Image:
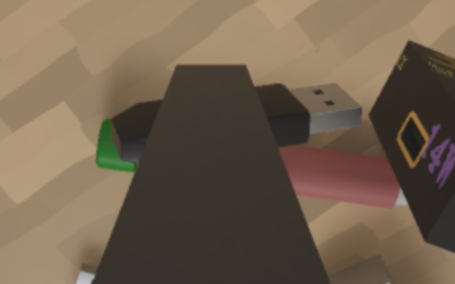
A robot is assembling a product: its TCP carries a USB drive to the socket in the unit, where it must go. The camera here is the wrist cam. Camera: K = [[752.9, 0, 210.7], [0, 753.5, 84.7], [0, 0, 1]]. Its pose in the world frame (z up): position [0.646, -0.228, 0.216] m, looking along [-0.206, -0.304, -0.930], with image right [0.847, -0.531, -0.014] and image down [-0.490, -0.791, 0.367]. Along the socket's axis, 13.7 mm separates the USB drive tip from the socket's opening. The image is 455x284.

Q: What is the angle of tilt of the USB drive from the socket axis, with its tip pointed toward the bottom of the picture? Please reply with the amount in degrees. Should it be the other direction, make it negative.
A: -27
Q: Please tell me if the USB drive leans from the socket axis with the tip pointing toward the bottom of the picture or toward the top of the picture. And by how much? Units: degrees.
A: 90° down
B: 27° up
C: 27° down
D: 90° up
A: B
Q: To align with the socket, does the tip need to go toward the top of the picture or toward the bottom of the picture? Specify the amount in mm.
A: 1.9 mm down
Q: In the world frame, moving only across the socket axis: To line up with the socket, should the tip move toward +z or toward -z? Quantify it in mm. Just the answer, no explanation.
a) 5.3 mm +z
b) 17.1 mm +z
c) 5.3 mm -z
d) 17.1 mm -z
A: a
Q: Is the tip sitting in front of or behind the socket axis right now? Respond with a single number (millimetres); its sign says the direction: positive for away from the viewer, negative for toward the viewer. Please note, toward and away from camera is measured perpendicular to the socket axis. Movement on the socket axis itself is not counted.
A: 4.9
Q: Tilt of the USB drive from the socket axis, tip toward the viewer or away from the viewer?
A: Away
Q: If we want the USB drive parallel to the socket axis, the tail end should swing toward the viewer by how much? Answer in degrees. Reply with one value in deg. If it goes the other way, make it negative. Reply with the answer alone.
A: -12
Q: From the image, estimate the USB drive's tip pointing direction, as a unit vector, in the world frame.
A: [0.81, -0.49, -0.32]
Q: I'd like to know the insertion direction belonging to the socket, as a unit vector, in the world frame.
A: [0.58, -0.81, 0.00]
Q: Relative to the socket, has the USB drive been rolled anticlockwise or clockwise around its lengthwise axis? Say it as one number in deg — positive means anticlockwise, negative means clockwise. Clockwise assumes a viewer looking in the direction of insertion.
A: 0
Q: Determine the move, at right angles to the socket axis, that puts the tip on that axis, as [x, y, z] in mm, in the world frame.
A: [-0.2, -0.1, 5.3]
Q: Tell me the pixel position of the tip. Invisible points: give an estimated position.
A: (348, 103)
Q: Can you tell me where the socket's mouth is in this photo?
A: (412, 138)
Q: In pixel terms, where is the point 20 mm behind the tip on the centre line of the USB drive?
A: (258, 117)
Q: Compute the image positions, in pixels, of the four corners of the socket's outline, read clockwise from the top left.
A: (411, 115), (426, 141), (413, 163), (399, 136)
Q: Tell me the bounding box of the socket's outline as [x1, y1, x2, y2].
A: [399, 115, 426, 163]
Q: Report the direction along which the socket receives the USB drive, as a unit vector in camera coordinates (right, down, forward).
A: [0.92, 0.36, 0.13]
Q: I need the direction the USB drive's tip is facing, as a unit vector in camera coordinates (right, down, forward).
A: [0.95, -0.13, 0.28]
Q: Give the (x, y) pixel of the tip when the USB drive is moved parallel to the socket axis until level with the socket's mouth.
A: (407, 127)
